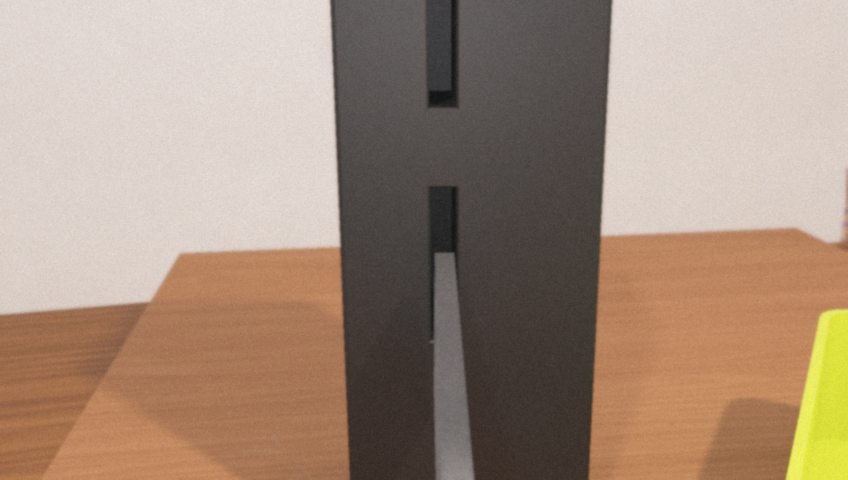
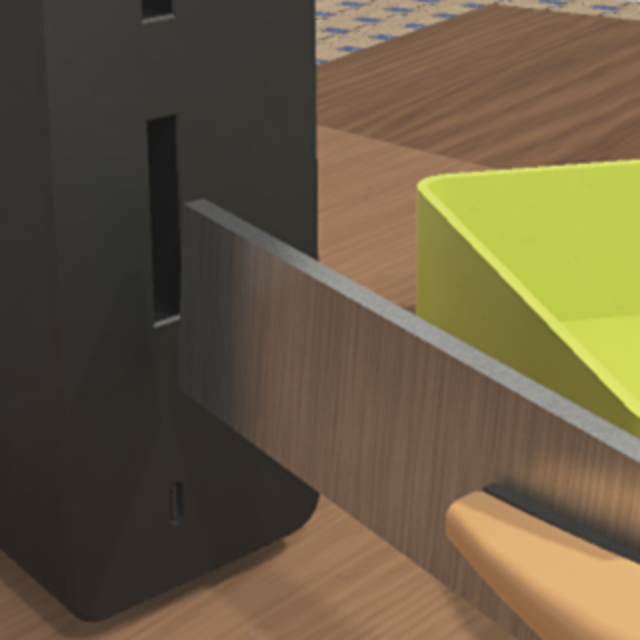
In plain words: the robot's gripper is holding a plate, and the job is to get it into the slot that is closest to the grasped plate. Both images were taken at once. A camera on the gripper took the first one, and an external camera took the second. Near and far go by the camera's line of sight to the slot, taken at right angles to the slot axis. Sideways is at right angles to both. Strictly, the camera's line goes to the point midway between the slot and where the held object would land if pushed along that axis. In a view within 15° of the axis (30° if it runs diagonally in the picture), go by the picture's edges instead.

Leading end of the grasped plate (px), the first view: [443, 323]
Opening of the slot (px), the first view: [443, 266]
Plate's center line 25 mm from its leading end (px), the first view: [446, 381]
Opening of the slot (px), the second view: [166, 221]
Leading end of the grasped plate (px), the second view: [189, 294]
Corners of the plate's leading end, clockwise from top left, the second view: [183, 203], [202, 198], [195, 380], [176, 387]
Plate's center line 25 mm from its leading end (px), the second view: [283, 355]
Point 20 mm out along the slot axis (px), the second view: [238, 253]
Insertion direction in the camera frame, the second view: [-0.56, -0.17, 0.81]
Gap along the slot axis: 6.3 mm
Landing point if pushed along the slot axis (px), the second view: [168, 283]
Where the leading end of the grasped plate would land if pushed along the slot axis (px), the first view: [443, 313]

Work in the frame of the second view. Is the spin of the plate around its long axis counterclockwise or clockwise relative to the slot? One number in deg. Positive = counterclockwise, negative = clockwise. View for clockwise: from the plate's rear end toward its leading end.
-0.7

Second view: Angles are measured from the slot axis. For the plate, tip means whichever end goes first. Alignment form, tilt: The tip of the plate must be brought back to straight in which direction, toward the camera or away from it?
The tip must be brought back 2.9° away from the camera.

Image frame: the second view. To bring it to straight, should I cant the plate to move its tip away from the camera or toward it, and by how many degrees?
Tip away from the camera, 2.9°

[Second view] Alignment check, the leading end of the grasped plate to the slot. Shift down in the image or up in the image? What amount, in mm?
Up, 9.7 mm

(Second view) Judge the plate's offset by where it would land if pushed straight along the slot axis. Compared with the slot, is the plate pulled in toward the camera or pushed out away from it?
Pushed out

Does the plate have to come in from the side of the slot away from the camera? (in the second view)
Yes

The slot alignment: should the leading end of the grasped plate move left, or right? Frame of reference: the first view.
Right

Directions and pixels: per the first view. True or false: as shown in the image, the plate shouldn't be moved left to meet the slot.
True
